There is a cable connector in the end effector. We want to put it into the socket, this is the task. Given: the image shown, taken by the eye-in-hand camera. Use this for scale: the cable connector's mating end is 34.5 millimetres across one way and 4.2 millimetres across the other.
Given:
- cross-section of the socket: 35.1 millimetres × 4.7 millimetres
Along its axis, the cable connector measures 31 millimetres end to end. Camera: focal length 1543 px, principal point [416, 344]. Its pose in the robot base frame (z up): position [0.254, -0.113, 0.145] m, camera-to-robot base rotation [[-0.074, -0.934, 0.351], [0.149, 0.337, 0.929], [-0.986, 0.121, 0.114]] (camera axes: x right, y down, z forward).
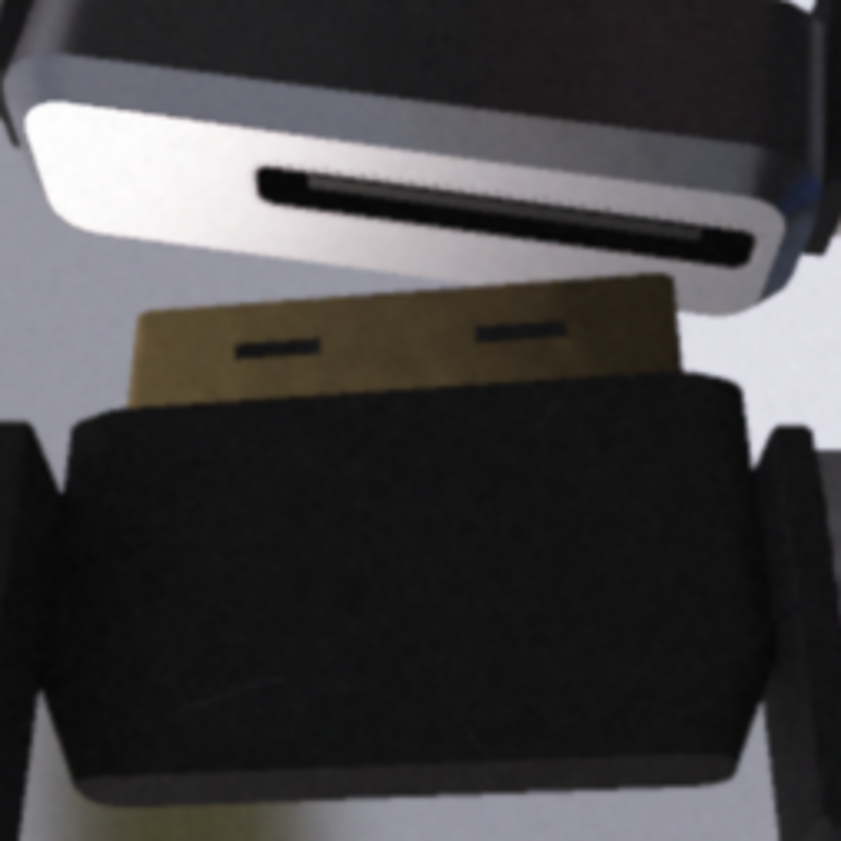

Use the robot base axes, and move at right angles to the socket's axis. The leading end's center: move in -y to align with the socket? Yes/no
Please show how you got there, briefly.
Move right ≈ 5.4 mm, along [-0.24, 0.19, -0.95]
Move away from the camera ≈ 3.5 mm, along [-0.16, 0.96, 0.24]
y: 5.4 × 0.19 + 3.5 × 0.96 = 4.4 mm
Final answer: No
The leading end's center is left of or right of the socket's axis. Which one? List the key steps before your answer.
Leading end at [403, 306], socket at [501, 216]
Gap along the axis ≈ 10.9 mm
Pushed straight in, it lands at [429, 172]
Its miss has a component of 78.4 px left
Scale that way ≈ 14.54 px/mm
Offset = 78.4 / 14.54 = 5.4 mm
Final answer: Left
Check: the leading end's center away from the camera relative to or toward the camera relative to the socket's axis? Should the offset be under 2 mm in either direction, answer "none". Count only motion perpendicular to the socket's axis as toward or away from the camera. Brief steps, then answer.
Leading end at [403, 306], socket at [501, 216]
Gap along the axis ≈ 10.9 mm
Pushed straight in, it lands at [429, 172]
Its miss has a component of 30.6 px toward the camera
Scale that way ≈ 8.68 px/mm
Offset = 30.6 / 8.68 = 3.5 mm
Final answer: Toward
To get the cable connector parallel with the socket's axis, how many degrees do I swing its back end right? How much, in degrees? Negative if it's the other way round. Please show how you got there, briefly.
Leading end at [403, 306]
30 mm back along its center line: [400, 773]
If it were straight, that would be at [312, 766]
The difference has a component of 87.7 px right
At about 18.46 px/mm, that's 87.7 / 18.46 = 4.8 mm
Its back end leans asin(4.8 / 30) = 9° that way, so its leading end points left
Final answer: -9
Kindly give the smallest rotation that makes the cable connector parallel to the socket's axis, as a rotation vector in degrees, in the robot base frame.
[-2, 9, 1]
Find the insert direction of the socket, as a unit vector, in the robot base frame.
[0.96, 0.21, -0.20]
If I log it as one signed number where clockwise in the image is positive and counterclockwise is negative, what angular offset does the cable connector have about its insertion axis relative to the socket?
-8°
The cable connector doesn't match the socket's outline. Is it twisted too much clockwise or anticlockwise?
anticlockwise
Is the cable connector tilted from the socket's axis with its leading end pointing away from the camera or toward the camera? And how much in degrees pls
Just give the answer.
Away, 1 degree
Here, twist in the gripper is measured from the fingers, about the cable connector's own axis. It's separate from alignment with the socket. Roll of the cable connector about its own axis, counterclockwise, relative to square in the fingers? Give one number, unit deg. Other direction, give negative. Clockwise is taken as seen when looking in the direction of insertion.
8
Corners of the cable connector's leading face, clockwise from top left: [133, 309], [674, 268], [674, 304], [151, 342]
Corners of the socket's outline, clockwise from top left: [252, 162], [760, 231], [746, 270], [257, 202]
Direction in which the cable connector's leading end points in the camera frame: [0.00, -0.85, 0.52]
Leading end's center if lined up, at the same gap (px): [479, 349]
